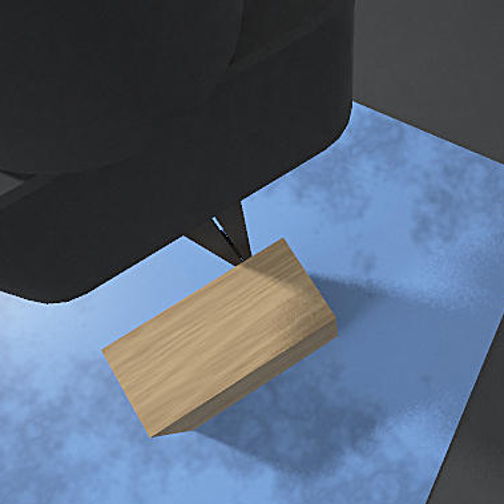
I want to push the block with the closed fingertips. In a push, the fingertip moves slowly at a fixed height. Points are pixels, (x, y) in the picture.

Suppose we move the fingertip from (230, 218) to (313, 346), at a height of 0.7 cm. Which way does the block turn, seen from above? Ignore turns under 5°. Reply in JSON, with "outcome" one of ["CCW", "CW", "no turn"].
{"outcome": "CW"}
